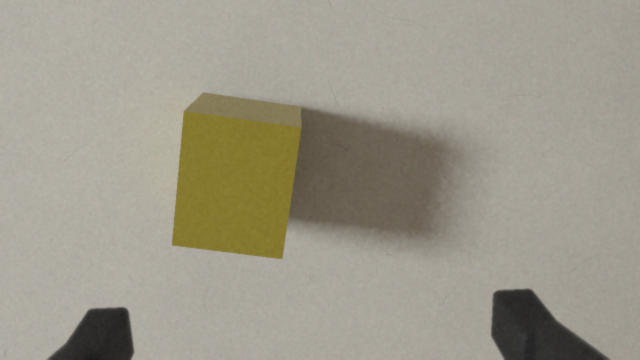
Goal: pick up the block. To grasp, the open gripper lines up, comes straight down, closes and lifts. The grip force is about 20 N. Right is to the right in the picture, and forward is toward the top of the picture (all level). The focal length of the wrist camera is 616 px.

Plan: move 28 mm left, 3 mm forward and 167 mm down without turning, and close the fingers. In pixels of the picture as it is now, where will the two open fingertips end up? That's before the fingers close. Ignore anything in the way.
(165, 130) and (316, 124)

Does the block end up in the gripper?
Yes
